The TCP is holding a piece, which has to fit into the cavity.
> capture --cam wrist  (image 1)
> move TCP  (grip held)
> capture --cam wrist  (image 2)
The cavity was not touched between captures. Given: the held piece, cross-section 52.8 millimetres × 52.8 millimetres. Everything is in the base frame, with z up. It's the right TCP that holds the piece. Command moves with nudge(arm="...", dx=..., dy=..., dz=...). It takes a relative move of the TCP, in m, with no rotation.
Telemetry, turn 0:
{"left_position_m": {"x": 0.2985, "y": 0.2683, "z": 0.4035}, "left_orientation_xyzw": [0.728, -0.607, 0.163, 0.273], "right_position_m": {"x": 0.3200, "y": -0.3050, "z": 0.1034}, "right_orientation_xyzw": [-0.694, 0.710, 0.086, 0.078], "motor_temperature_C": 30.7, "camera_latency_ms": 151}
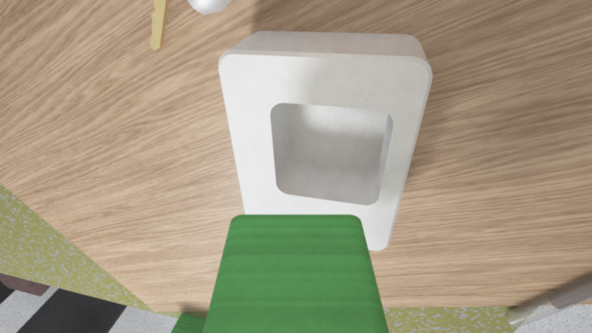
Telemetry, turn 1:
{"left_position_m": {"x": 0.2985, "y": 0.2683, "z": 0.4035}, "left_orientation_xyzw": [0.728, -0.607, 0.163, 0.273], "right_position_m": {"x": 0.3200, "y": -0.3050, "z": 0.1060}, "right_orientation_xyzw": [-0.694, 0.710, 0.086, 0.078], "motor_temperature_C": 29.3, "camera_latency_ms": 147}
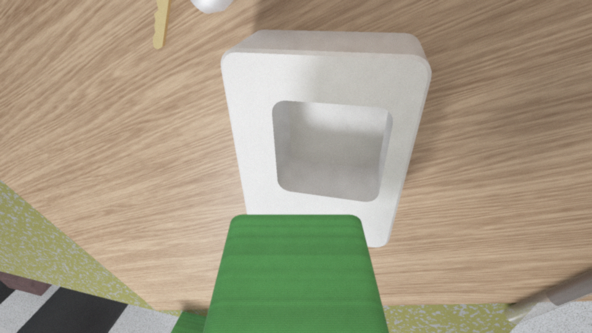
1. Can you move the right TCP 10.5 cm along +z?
nudge(arm="right", dx=0.0000, dy=0.0000, dz=0.1050)
